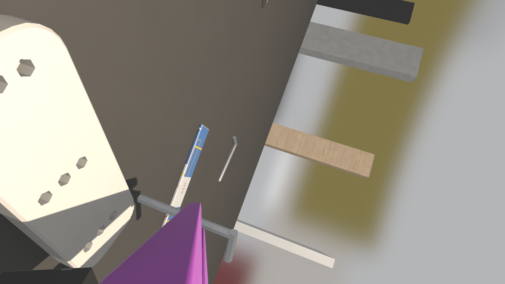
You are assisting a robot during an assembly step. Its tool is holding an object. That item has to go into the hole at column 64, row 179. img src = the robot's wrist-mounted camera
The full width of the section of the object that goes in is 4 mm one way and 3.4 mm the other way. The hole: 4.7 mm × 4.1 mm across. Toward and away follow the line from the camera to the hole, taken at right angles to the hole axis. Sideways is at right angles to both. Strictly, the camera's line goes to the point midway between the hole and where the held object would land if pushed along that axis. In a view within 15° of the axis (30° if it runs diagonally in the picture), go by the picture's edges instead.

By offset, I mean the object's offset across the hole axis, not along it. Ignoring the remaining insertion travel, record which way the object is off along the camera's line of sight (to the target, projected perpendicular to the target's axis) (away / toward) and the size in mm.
Away, 45 mm

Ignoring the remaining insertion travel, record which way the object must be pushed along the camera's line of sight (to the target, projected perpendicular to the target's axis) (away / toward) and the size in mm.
Toward, 45 mm

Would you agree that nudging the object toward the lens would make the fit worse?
No

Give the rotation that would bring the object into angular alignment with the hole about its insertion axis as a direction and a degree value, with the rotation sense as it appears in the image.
anticlockwise 16.9 deg
